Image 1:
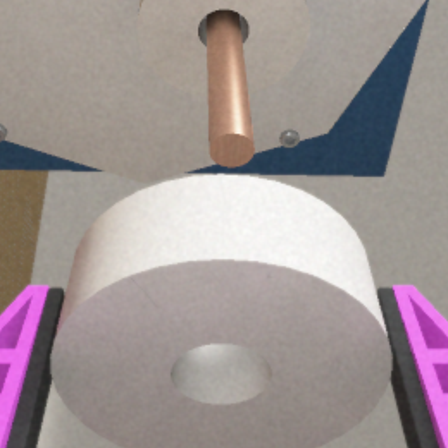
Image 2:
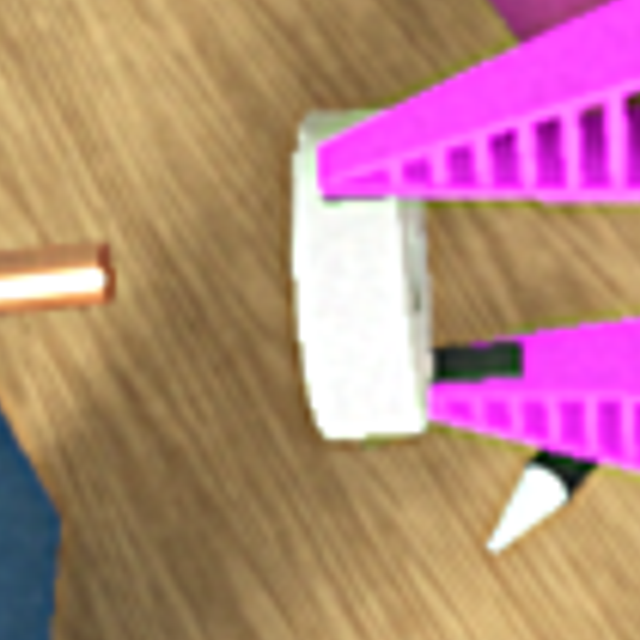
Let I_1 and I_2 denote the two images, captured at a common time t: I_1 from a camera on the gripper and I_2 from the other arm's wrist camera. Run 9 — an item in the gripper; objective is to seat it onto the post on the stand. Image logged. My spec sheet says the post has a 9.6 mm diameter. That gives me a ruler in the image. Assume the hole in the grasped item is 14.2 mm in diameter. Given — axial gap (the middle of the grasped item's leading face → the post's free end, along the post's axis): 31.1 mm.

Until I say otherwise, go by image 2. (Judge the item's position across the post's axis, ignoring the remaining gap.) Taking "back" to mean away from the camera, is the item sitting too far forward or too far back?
too far back

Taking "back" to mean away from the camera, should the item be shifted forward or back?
forward

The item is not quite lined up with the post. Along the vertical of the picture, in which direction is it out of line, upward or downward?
Downward

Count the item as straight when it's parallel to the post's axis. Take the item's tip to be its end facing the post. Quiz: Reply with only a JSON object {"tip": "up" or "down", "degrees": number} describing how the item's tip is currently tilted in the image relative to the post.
{"tip": "up", "degrees": 2}

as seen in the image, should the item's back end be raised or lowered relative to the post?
it should be raised.
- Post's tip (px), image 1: [232, 150]
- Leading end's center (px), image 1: [220, 282]
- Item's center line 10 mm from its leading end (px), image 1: [220, 345]
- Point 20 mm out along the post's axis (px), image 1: [237, 232]
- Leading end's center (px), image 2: [319, 275]
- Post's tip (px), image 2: [107, 272]
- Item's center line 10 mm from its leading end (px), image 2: [386, 270]
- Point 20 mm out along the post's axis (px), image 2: [241, 257]
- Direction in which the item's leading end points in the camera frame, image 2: [-1.00, 0.07, 0.01]
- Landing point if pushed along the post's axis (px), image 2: [112, 297]
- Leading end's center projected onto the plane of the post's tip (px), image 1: [215, 143]
